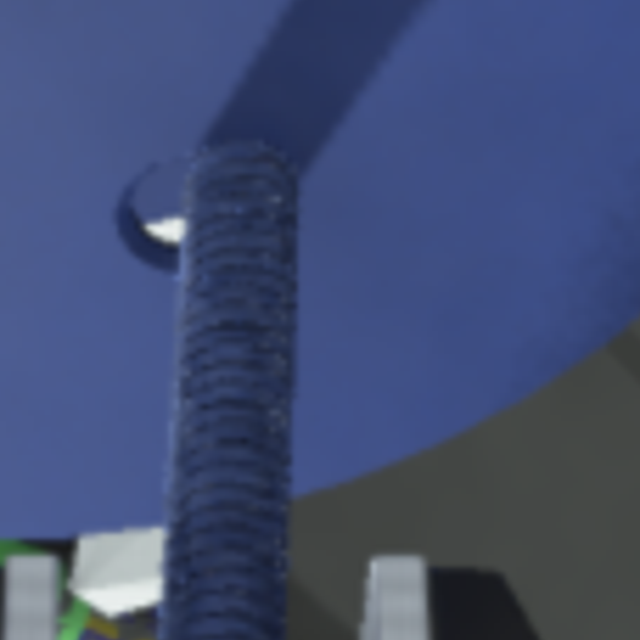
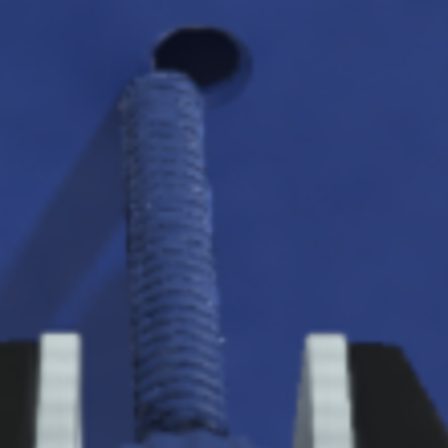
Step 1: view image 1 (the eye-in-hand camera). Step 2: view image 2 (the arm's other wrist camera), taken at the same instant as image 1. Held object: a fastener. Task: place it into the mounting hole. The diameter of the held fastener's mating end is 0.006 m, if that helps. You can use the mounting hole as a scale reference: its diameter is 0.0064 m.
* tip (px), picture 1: x=241, y=179
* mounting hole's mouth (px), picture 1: x=192, y=215
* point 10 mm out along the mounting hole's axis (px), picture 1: x=192, y=347
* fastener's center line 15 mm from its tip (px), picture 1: x=232, y=390
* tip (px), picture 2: x=160, y=100
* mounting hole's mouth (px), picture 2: x=196, y=69
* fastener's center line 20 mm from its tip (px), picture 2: x=172, y=291
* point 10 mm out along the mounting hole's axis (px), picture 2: x=197, y=164
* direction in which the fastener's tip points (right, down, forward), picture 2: [0.05, -0.78, 0.62]
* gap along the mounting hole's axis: 0 mm
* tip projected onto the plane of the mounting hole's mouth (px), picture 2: x=160, y=98
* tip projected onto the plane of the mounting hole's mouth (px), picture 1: x=241, y=175

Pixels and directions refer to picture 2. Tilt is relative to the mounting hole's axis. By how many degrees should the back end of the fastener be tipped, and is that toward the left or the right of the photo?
2°, toward the left.

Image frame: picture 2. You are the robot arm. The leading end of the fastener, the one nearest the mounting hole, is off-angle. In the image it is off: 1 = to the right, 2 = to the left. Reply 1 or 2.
2

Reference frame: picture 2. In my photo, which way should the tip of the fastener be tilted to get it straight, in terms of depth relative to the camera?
Toward the camera

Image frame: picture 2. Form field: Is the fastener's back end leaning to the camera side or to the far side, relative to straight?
The back end leans 2° to the camera side.

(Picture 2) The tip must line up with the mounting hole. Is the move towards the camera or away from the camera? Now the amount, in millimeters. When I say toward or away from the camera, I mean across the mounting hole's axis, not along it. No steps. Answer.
3 mm towards

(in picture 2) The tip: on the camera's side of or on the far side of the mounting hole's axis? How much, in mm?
3 mm to the far side

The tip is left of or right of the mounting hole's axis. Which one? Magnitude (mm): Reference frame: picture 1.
3 mm right
